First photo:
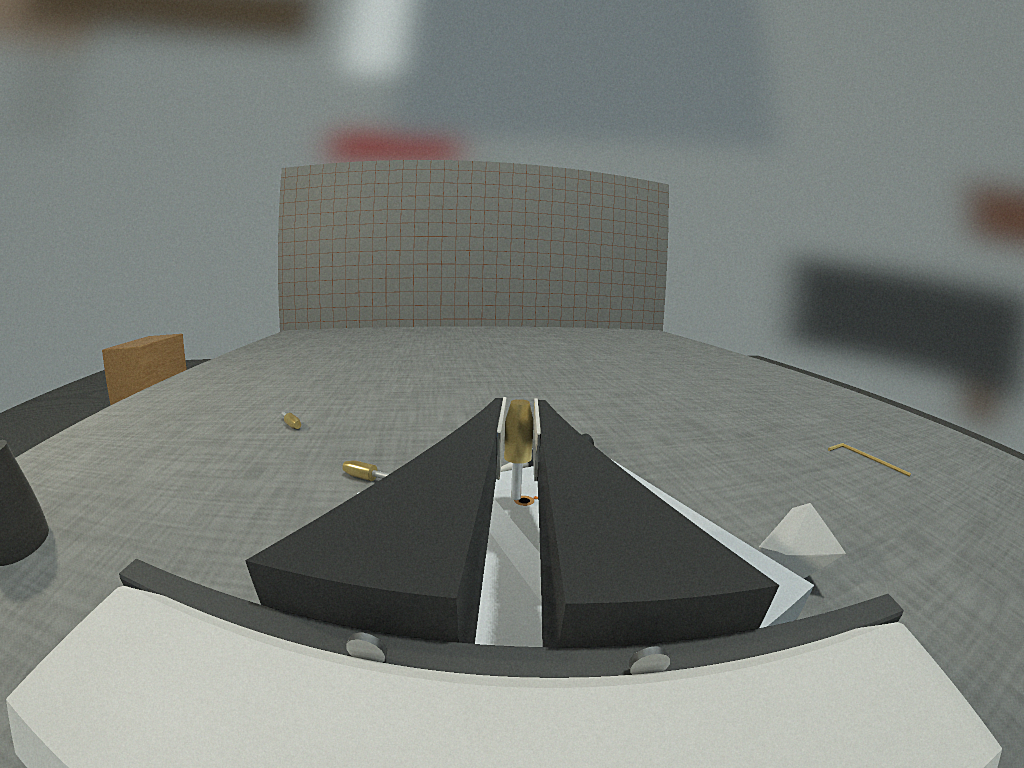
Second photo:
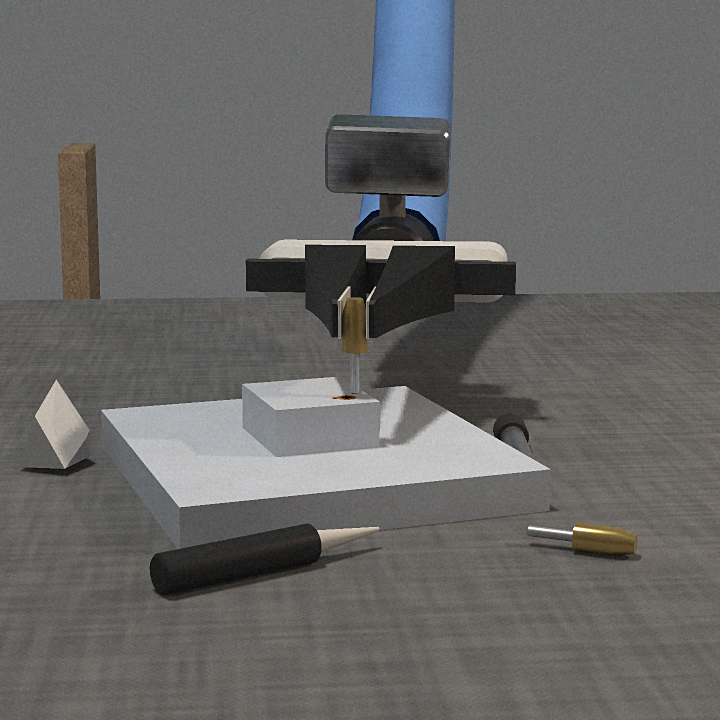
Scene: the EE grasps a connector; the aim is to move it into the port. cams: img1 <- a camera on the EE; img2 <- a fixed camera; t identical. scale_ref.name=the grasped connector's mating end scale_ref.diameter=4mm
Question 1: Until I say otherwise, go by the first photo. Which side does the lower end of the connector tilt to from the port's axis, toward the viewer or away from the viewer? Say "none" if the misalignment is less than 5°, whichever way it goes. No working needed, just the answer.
none
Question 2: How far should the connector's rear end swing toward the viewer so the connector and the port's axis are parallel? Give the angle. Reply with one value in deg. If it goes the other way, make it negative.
0
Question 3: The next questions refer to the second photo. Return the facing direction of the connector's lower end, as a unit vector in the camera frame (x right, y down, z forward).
[0.00, 0.98, 0.21]
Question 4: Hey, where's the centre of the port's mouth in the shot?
[346, 397]
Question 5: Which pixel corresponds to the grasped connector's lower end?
[355, 393]
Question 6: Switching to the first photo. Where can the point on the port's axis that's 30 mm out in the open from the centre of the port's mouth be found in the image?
[527, 431]
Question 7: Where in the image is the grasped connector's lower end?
[515, 498]
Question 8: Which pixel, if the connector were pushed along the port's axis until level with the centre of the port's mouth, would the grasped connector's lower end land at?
[515, 501]
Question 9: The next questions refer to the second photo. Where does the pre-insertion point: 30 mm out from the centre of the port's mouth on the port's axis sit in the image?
[346, 327]
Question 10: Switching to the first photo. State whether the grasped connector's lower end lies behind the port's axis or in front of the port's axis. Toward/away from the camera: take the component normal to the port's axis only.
In front
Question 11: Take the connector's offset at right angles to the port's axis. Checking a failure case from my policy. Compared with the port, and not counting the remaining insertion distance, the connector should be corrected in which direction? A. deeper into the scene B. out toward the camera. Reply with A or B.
A
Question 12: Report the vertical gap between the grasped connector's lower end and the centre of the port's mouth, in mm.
1.6
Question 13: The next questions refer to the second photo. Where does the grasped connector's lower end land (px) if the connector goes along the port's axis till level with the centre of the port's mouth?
[355, 397]
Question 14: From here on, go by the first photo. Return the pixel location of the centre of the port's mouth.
[524, 500]
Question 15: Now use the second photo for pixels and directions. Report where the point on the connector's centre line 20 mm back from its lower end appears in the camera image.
[354, 346]
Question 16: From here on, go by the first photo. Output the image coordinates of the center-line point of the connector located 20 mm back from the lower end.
[518, 452]
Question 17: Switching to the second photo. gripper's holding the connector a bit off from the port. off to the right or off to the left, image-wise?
to the right
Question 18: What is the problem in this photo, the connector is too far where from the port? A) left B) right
B
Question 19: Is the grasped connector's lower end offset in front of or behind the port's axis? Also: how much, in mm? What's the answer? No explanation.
0.9 mm behind
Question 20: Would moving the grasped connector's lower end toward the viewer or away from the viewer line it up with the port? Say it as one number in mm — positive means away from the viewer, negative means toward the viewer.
-0.9
